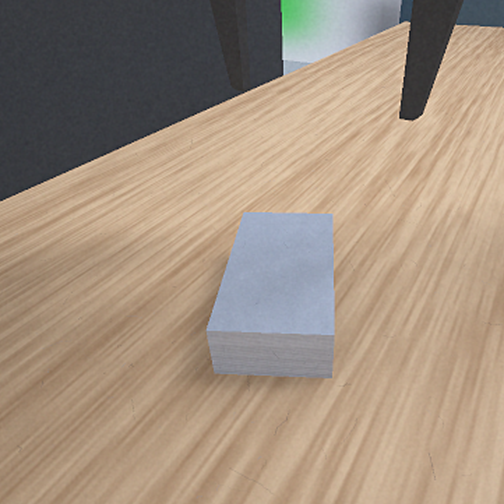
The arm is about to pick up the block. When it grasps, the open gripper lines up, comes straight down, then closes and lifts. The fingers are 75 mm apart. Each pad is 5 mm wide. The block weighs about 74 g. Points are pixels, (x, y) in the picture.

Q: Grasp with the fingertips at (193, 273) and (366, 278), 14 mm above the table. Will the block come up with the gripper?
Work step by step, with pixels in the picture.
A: Way in: clear.
The fingers overlap it by 9 mm from their tips.
Width at the pads: 43 mm
Once gripped, the pads press on it head-on.
Weight: about 74 g
Center of mass: (281, 283), 1 mm horizontally from the middle of where it's gripped
The pads can hold that.
Answer: Yes.
